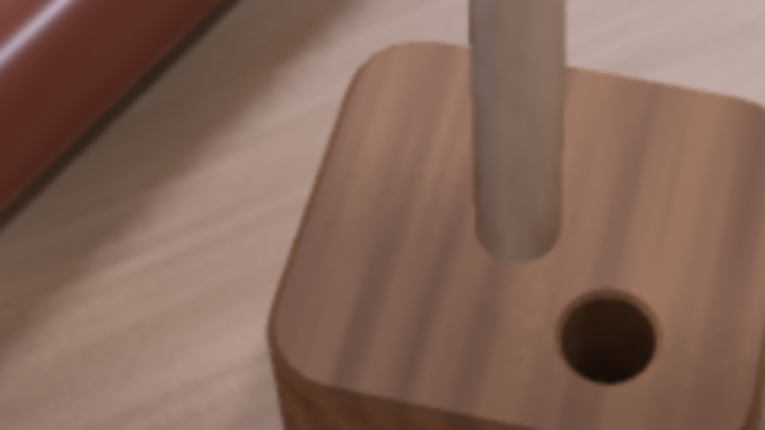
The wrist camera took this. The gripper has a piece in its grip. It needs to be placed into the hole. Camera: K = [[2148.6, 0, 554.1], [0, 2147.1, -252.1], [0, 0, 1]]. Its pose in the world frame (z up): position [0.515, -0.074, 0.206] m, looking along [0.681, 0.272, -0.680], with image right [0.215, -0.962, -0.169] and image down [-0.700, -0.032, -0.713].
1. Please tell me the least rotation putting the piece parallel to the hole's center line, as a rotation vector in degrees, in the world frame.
[0, -2, 0]

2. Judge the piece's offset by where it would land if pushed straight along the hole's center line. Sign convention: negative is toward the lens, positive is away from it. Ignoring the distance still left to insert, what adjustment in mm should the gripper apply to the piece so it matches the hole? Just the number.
-1

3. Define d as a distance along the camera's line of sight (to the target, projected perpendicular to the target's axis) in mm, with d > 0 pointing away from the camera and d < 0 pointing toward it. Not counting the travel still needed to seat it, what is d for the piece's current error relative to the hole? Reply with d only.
1

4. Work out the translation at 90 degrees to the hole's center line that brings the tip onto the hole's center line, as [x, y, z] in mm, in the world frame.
[0.3, -7.4, -1.3]

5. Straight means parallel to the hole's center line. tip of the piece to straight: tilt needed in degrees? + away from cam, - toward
+2.4°

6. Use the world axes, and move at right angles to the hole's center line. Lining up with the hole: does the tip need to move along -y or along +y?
-y

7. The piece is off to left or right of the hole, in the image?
Left

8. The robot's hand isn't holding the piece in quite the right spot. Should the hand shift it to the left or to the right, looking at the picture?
It should shift it to the right.

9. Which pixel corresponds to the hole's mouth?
(608, 337)

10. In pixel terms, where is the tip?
(518, 228)

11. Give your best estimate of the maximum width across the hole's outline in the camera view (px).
97

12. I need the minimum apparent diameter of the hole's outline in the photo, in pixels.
87

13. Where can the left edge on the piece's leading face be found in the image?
(474, 227)

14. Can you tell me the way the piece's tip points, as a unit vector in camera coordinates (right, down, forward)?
[-0.01, 0.73, 0.69]

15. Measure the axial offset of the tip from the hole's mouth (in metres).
0.015

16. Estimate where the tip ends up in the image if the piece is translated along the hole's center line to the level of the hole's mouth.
(519, 323)

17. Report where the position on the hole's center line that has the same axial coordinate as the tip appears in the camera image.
(612, 242)
